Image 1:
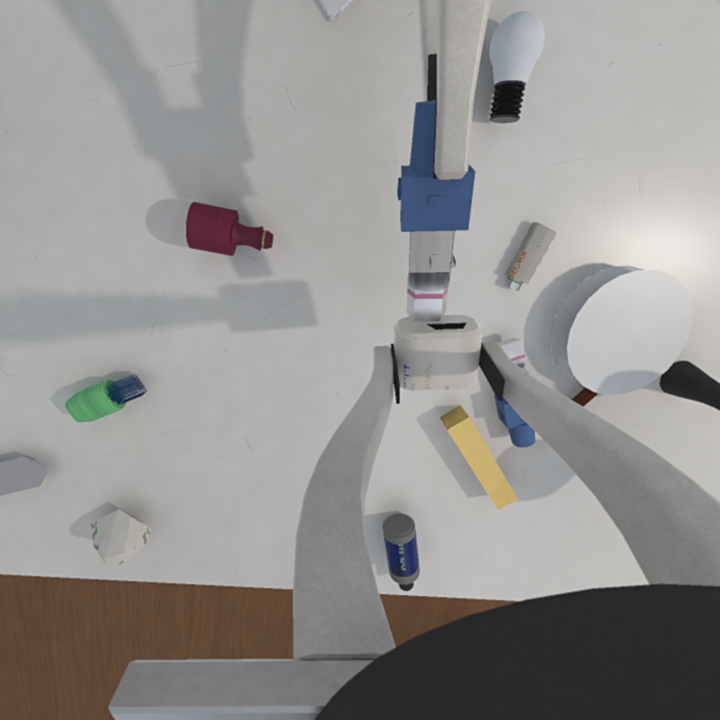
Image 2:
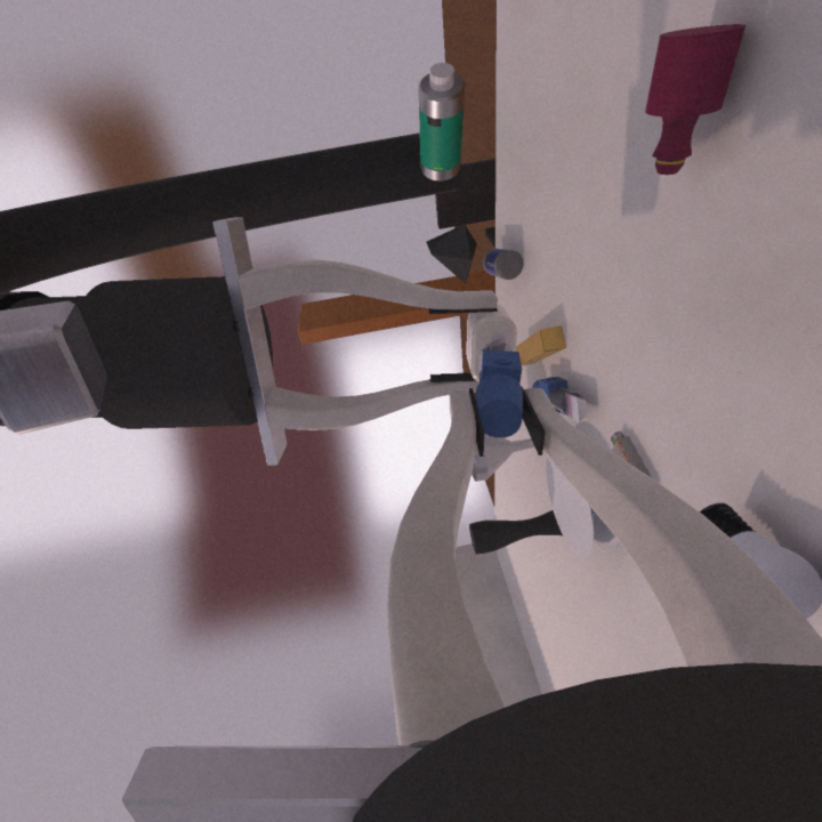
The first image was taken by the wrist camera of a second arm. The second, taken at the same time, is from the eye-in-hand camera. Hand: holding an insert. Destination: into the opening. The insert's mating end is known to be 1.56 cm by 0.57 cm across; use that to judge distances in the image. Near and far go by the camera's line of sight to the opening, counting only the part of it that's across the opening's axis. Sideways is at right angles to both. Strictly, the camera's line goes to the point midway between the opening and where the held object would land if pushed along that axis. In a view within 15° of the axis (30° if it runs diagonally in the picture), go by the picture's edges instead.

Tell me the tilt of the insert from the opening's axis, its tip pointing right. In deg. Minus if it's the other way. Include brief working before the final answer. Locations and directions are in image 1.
Tip at (426, 317)
50 mm back along its center line: (435, 180)
If it were straight, that would be at (432, 178)
The difference has a component of 4.0 px right
At about 3.11 px/mm, that's 4.0 / 3.11 = 1.3 mm
Its rear end leans asin(1.3 / 50) = 1° that way, so its tip points left
=> -1
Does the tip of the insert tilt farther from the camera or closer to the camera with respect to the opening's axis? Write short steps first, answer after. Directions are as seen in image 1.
If it were straight, the insert would be seen about 68° from end-on
It's seen about 60° from end-on
Its rear end leans 68 - 60 = 8° closer to the camera, so its tip points farther from the camera
=> farther
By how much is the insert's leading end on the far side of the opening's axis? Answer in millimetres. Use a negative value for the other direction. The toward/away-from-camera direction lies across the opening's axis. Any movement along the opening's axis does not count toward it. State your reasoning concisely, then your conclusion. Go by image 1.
Image 1: tip at (426, 317), opening at (447, 326)
Image 2: tip at (496, 346), opening at (487, 360)
Let g be the gap along the axis, d the offset away from image 1's camera, and s the offset to the right in image 1
s ≈ -8.4 mm
In image 1 it looks 3.1 mm out along the axis: 0.92 g + 0.39 d + 0.01 s = 3.1
In image 2 it looks 6.0 mm across the axis (right is positive): 0.85 d - 0.53 s = 6.0
Solving: g = 2.7 mm, d = 1.8 mm
=> 1.8
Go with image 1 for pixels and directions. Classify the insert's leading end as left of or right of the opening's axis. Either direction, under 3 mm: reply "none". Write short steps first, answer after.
Tip at (426, 317), opening at (447, 326)
Gap along the axis ≈ 2.7 mm
Pushed straight in, it lands at (426, 323)
Its miss has a component of 21.7 px left
Scale that way ≈ 2.58 px/mm
Offset = 21.7 / 2.58 = 8.4 mm
=> left
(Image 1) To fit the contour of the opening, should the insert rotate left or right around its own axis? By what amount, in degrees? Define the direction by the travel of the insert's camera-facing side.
3 deg right
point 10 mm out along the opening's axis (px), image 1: (449, 301)
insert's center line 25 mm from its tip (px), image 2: (497, 366)
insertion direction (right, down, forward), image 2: [0.01, -0.46, 0.89]
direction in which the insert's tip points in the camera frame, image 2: [0.15, -0.46, 0.87]
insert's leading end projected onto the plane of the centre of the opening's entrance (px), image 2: (495, 344)
